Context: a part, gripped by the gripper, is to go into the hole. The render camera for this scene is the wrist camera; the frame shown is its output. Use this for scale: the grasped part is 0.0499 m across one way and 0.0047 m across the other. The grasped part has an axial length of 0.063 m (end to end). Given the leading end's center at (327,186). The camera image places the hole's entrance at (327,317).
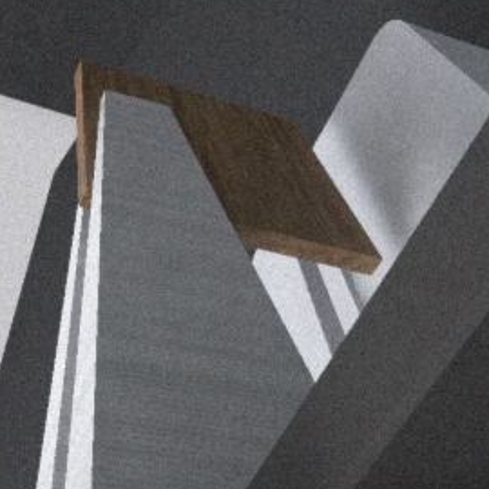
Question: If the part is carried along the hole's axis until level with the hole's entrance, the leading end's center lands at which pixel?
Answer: (350,193)

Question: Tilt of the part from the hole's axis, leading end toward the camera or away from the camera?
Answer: Away

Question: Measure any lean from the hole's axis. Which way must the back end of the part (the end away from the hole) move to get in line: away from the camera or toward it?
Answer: Away from the camera

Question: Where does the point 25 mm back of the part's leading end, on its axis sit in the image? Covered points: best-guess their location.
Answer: (234,161)

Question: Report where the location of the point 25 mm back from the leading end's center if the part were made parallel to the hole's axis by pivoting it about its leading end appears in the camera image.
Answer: (231,156)

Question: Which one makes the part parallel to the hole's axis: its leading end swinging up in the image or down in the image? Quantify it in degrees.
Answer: Down, 2°
